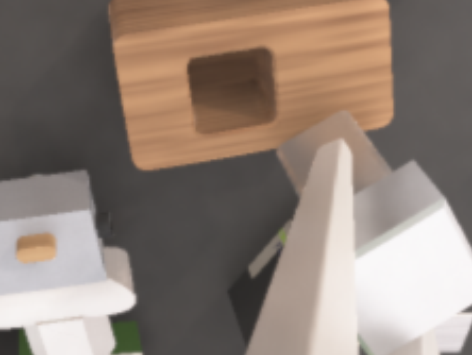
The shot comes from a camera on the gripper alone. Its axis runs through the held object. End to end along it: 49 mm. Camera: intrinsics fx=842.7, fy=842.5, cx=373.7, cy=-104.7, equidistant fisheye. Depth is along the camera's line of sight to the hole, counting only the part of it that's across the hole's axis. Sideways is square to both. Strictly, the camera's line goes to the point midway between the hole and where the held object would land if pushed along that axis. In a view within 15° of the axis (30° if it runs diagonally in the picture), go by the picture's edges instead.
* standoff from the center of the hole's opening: 5 mm
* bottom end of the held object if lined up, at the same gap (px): (238, 103)
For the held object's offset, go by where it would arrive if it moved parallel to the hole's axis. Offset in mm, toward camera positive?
-21 mm
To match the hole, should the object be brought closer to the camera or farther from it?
Closer
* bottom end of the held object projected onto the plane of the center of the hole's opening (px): (319, 144)
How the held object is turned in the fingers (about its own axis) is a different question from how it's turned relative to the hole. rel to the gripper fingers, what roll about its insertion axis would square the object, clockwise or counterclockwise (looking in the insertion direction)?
counterclockwise
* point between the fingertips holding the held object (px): (370, 196)
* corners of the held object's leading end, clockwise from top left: (279, 147), (342, 111), (371, 163), (311, 198)
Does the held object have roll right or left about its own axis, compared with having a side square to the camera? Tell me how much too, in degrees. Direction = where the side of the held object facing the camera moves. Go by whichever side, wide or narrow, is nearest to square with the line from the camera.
right, 1 degree
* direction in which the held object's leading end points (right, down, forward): [-0.33, -0.19, 0.92]
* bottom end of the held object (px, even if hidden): (326, 156)
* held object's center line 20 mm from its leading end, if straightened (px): (356, 203)
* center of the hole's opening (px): (233, 93)
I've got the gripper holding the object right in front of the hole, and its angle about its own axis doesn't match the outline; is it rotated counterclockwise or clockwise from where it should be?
It's rotated 22° counterclockwise from where it should be.
